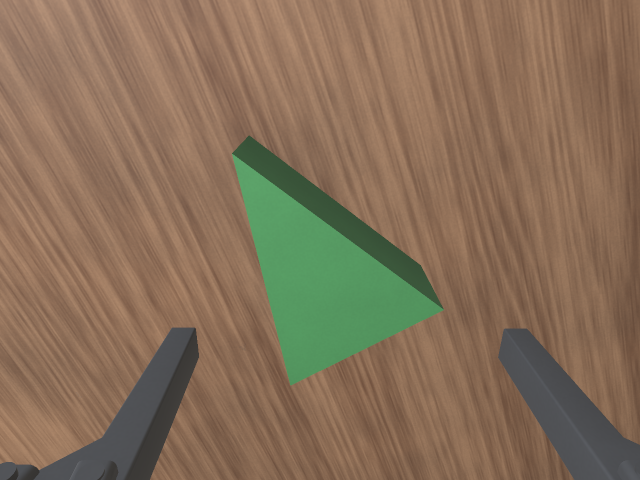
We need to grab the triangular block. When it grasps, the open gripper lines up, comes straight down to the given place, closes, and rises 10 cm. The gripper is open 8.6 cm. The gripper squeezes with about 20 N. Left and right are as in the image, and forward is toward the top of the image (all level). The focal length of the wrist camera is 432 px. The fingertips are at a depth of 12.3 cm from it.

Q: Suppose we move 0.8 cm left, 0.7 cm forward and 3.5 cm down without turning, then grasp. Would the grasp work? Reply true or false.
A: true

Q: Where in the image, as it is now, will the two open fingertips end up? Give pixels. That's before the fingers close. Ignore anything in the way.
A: (197, 265) and (442, 266)

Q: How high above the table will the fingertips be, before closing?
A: 1.1 cm
